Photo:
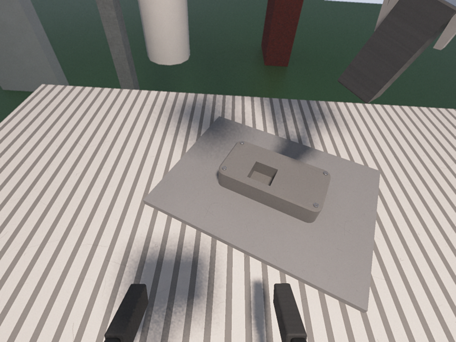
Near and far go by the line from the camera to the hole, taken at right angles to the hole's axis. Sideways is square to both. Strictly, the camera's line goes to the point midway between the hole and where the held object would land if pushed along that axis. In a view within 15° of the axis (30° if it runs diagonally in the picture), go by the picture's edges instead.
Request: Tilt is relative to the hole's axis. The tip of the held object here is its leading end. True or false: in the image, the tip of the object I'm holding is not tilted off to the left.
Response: False
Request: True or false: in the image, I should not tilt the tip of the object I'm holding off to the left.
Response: True
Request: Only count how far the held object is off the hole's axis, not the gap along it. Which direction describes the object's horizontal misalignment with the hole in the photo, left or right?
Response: Right
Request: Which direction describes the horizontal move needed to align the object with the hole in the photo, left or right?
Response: Left
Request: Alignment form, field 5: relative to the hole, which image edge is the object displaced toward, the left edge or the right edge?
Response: Right edge
